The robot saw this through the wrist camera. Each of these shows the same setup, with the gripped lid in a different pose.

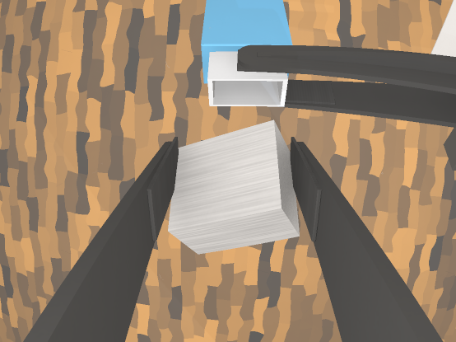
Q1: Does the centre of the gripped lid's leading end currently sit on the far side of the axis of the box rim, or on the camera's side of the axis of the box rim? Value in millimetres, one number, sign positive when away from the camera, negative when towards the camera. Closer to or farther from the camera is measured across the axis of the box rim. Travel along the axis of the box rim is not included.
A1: -0.2
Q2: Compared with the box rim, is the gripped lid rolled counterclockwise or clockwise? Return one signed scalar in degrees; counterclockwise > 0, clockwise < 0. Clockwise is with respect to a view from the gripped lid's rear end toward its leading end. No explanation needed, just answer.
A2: 24
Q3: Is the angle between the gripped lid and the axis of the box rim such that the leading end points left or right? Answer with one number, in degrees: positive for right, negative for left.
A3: 0
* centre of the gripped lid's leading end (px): (234,150)
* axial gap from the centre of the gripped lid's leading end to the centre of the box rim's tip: 29.5 mm

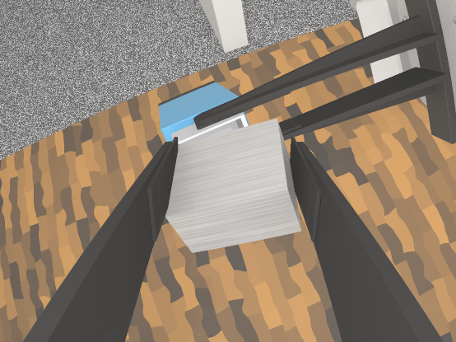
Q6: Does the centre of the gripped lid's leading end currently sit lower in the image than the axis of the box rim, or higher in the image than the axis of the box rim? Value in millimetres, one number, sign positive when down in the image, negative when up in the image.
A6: -4.0
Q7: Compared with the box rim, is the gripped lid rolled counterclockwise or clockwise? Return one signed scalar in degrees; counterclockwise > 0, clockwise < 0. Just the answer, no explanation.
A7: 1
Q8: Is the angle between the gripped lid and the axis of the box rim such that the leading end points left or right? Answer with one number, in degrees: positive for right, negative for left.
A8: 11
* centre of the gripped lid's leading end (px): (235,152)
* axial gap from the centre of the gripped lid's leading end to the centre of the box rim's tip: 23.6 mm

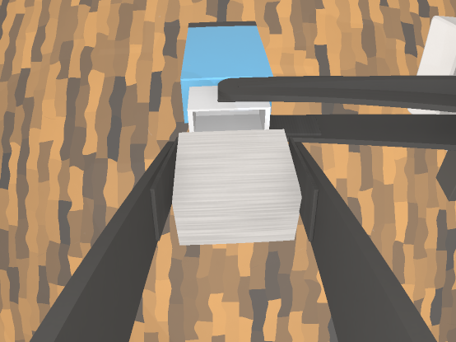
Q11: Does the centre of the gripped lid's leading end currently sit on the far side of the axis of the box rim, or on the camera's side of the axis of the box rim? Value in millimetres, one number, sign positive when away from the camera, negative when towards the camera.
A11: 0.1
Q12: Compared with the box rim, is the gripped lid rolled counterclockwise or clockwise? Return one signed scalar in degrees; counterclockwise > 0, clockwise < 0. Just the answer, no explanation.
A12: 0
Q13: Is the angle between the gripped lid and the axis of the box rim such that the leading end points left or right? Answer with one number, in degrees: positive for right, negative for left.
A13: 0
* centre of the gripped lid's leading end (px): (231,152)
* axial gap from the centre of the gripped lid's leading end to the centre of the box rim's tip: 16.9 mm

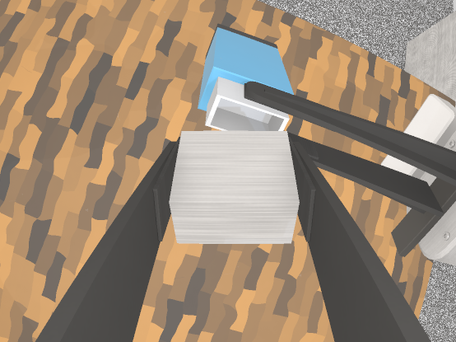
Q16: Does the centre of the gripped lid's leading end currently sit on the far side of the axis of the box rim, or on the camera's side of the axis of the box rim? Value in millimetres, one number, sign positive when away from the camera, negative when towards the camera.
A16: -2.4
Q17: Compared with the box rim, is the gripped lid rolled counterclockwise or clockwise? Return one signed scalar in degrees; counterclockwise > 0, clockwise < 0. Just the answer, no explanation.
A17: 21
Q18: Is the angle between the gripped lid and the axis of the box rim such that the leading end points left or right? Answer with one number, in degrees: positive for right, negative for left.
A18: 1
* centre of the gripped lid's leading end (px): (234,152)
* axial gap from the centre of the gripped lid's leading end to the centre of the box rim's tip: 24.5 mm

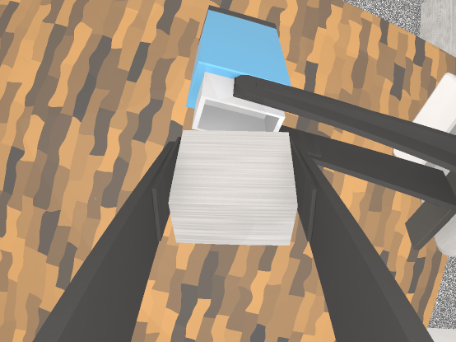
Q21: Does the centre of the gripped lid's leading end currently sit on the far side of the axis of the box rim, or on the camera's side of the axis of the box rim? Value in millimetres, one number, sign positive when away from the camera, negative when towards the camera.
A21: 4.4
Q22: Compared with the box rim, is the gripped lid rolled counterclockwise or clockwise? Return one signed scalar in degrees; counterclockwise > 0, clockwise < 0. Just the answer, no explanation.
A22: 17
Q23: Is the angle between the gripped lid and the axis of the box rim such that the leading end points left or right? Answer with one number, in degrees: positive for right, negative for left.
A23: 2
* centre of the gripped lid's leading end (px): (235,151)
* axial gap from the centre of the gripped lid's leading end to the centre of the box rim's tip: 11.2 mm

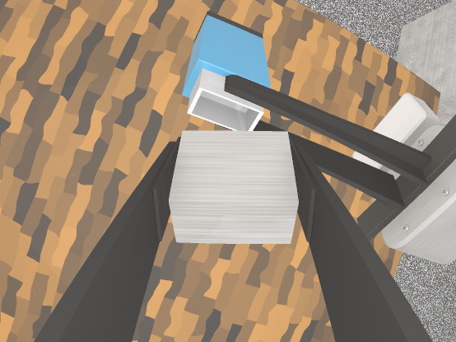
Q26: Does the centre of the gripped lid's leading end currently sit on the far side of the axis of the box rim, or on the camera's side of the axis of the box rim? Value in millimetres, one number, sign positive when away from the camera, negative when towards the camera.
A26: -9.7
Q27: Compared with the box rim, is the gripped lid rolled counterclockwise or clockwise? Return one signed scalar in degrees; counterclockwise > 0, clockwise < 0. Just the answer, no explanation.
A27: 25
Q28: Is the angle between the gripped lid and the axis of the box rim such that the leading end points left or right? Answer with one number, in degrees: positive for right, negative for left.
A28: 1
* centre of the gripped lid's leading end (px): (235,152)
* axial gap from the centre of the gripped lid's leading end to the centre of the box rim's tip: 38.8 mm
